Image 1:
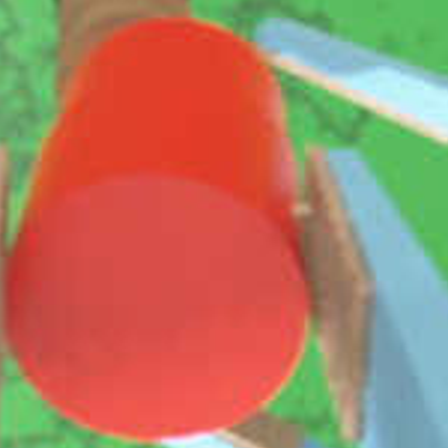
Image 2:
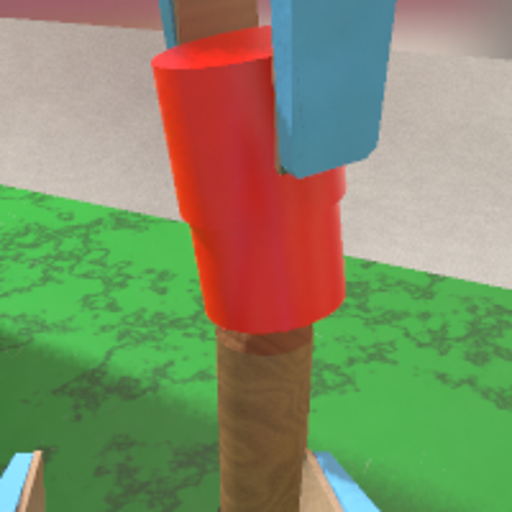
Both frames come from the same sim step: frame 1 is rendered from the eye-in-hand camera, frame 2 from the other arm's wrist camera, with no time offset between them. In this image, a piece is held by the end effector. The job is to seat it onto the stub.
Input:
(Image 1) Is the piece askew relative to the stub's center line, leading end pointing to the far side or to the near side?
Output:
near side

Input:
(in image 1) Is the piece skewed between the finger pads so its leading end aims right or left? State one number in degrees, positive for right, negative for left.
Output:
6

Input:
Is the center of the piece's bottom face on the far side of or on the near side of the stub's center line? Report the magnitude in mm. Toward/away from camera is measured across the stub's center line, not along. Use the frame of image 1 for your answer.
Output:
far side, 1.4 mm

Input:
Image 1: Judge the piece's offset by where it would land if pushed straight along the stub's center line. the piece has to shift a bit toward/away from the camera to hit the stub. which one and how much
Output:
toward, 1.4 mm

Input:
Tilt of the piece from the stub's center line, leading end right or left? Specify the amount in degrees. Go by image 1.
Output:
right, 7°

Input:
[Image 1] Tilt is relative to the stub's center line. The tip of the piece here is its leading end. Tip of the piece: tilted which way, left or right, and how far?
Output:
7° to the right
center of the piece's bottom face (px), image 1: (174, 118)
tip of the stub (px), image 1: (131, 89)
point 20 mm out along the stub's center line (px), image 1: (137, 145)
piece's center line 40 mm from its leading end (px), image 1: (154, 296)
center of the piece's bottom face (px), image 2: (274, 299)
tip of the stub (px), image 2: (264, 329)
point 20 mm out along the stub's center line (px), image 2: (265, 232)
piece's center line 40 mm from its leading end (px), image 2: (244, 65)
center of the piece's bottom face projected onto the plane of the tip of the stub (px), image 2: (273, 341)
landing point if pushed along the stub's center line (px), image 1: (170, 95)

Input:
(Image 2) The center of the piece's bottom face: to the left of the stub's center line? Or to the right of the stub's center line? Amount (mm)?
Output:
right, 1.8 mm

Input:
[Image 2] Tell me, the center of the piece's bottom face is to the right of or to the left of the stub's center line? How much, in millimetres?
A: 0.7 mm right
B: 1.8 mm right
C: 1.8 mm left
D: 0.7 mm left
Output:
B

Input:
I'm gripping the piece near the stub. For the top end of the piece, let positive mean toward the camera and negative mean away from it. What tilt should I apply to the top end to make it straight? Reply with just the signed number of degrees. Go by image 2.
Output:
2
